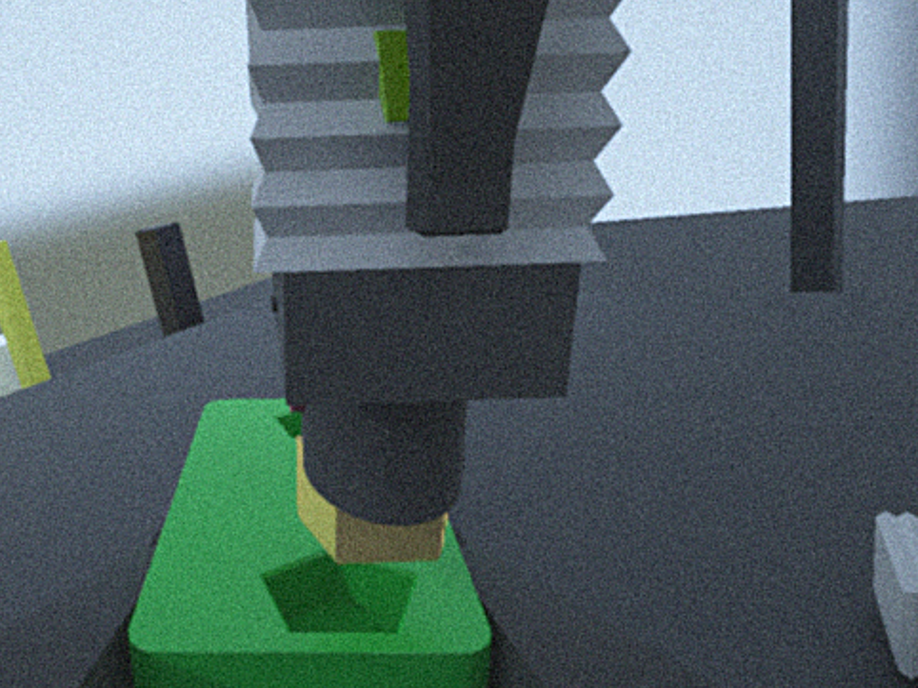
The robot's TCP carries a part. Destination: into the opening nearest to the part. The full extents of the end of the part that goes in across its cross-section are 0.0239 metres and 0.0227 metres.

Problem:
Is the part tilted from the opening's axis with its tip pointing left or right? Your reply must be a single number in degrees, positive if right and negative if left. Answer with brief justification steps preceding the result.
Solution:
Tip at x=376, y=530
50 mm back along its center line: x=385, y=191
If it were straight, that would be at x=384, y=191
The difference has a component of 1.2 px right
At about 7.75 px/mm, that's 1.2 / 7.75 = 0.2 mm
Its tail end leans asin(0.2 / 50) = 0° that way
=> 0

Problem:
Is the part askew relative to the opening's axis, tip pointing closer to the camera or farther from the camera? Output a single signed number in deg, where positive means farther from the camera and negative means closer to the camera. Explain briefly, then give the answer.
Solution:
If it were straight, the part would be seen about 61° from end-on
It's seen about 62° from end-on
Its tail end leans 62 - 61 = 1° farther from the camera, so its tip points closer to the camera
=> -1

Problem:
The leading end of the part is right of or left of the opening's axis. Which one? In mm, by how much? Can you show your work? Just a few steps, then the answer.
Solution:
Tip at x=376, y=530, opening at x=339, y=589
Gap along the axis ≈ 11.8 mm
Pushed straight in, it lands at x=375, y=595
Its miss has a component of 35.7 px right
Scale that way ≈ 6.29 px/mm
Offset = 35.7 / 6.29 = 5.7 mm
=> right, 5.7 mm

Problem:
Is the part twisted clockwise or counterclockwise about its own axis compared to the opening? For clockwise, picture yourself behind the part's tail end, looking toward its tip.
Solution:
counterclockwise
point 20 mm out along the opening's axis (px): x=340, y=477
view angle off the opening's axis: 56°
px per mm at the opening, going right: 6.2
